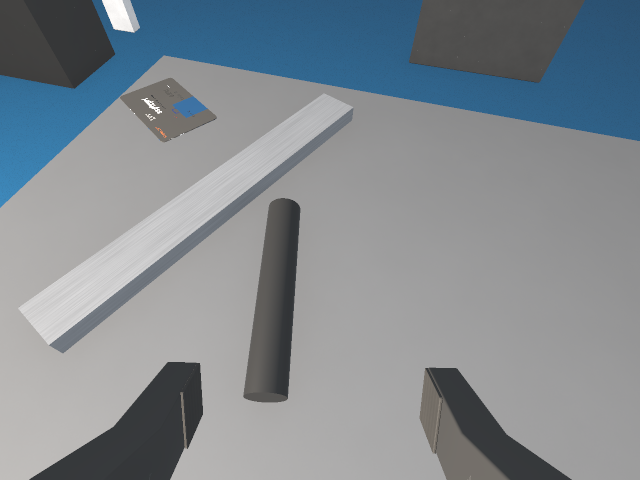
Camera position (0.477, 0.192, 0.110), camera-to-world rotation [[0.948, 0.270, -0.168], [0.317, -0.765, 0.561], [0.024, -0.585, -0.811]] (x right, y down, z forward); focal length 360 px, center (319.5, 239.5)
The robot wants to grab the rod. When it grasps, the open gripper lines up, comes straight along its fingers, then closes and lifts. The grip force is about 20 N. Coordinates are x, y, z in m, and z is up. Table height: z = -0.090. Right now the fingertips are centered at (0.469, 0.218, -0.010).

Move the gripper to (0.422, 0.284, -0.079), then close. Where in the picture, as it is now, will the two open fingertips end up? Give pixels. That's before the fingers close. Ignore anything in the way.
(214, 280) and (331, 283)

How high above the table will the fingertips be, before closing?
0.011 m

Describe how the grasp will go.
It's held firmly, and lifts cleanly.

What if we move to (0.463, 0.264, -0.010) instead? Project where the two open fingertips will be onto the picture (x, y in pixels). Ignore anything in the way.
(247, 267) and (425, 271)

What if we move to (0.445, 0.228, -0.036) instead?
(175, 359) and (349, 363)

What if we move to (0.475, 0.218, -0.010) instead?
(218, 395) and (440, 399)
